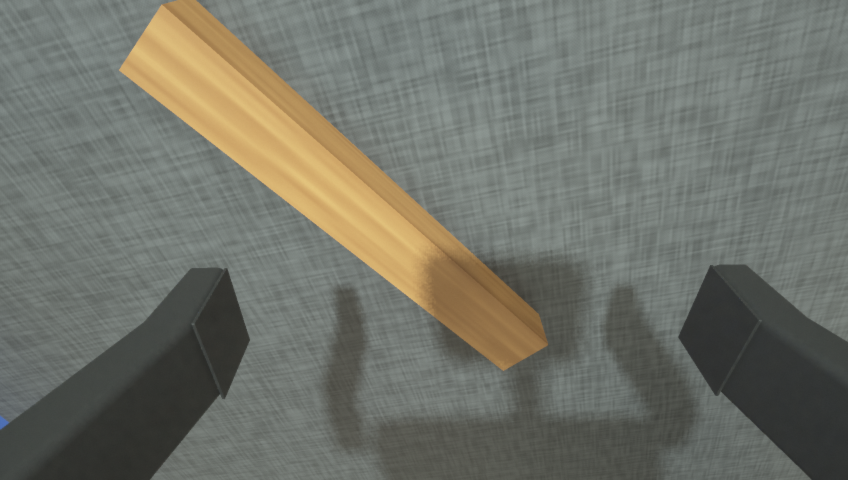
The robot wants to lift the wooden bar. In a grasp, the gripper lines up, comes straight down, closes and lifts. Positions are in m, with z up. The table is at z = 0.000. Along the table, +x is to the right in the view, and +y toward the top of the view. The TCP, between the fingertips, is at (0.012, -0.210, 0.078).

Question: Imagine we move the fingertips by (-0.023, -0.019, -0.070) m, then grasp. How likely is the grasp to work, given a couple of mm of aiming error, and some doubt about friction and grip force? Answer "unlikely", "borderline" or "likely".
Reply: likely

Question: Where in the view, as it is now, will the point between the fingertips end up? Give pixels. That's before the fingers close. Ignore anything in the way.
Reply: (388, 217)

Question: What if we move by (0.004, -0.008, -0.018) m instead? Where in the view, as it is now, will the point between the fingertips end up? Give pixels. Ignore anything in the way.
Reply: (473, 281)

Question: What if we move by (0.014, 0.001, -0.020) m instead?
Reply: (510, 251)
